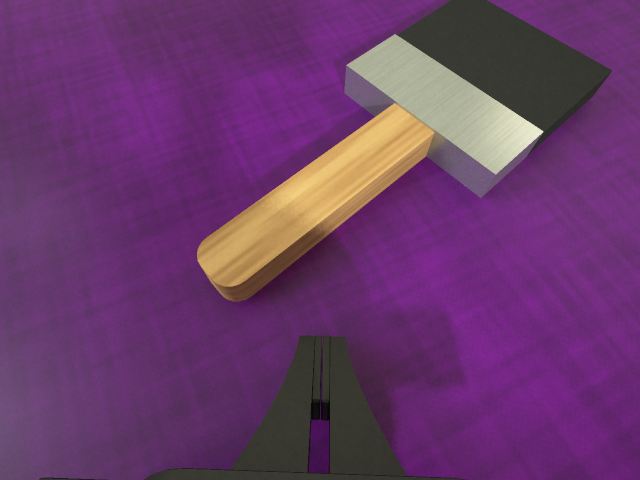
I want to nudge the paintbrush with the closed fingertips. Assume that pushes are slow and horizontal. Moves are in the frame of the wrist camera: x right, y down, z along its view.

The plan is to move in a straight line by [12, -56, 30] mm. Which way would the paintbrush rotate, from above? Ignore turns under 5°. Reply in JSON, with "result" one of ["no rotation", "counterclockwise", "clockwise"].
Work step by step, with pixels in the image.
The push goes from [322, 344] to [358, 155].
In the image, it goes mostly up.
The center of mass is at [431, 113].
The push's line passes left of the center of mass.
Pushing up, left of the center of mass, turns it clockwise.
Answer: {"result": "clockwise"}

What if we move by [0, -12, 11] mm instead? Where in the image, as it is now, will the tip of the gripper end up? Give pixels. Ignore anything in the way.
[322, 295]
